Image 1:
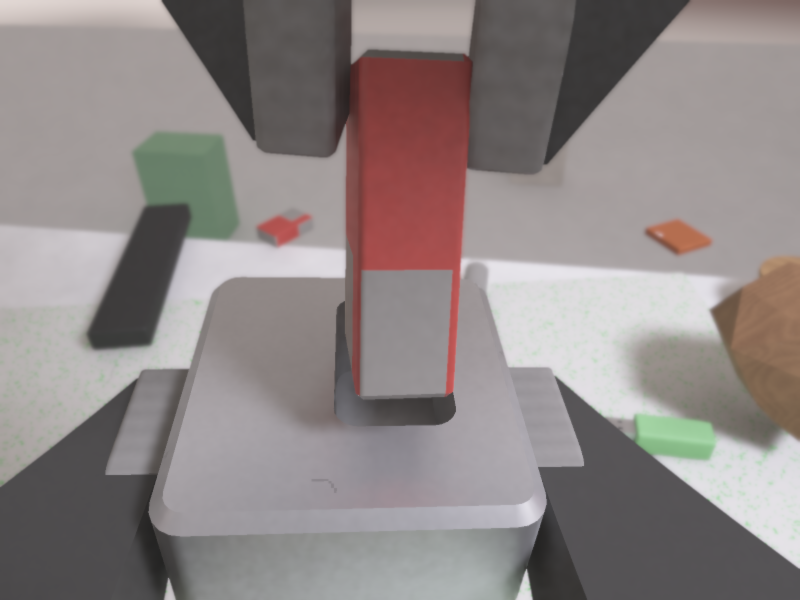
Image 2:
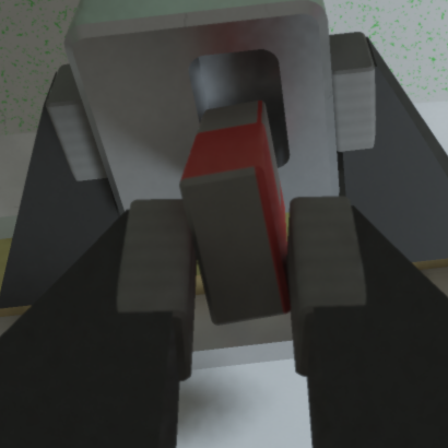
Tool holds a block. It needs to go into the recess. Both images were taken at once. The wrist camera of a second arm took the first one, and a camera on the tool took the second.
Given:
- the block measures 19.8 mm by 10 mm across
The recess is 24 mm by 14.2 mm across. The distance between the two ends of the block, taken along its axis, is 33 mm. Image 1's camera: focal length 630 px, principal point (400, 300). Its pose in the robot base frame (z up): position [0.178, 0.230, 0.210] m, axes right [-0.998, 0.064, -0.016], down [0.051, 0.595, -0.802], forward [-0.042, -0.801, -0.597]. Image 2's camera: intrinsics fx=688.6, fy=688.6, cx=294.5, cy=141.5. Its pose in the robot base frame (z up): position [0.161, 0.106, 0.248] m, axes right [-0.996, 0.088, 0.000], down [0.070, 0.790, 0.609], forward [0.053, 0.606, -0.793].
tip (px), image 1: (393, 363)
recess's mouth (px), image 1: (391, 354)
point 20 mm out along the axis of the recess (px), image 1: (399, 216)
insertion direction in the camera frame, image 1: [-0.05, 0.80, 0.60]
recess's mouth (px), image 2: (241, 115)
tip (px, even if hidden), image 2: (245, 161)
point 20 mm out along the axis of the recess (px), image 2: (242, 197)
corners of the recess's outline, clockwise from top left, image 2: (185, 57), (277, 47), (291, 166), (210, 175)
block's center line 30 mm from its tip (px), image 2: (237, 240)
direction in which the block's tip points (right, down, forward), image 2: [-0.04, -0.30, 0.95]
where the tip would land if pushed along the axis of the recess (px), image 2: (245, 145)
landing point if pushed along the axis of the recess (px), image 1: (391, 389)

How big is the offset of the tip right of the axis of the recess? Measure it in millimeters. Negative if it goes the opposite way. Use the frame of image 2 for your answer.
+0.5

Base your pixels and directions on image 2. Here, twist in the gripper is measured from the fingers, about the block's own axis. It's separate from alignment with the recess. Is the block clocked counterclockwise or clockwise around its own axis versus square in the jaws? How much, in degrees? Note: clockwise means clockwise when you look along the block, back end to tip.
counterclockwise, 11°

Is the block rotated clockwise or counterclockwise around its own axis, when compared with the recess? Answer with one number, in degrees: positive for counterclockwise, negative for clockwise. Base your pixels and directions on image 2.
+4

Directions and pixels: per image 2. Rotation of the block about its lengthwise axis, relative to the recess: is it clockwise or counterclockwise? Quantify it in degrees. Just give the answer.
counterclockwise, 4°

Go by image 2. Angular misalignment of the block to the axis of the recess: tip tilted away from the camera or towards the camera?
away

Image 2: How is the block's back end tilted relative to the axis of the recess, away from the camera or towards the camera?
towards

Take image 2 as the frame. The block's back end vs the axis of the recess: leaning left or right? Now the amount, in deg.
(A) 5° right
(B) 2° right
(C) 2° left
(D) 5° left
C

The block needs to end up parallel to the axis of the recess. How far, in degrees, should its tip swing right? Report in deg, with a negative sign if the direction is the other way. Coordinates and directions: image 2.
-2

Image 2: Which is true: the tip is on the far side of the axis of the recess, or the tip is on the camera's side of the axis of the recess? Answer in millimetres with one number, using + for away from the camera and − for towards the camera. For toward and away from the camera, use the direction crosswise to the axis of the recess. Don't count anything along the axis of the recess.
+6.2

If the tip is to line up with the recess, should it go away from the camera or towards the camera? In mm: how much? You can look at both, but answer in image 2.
towards, 6.2 mm
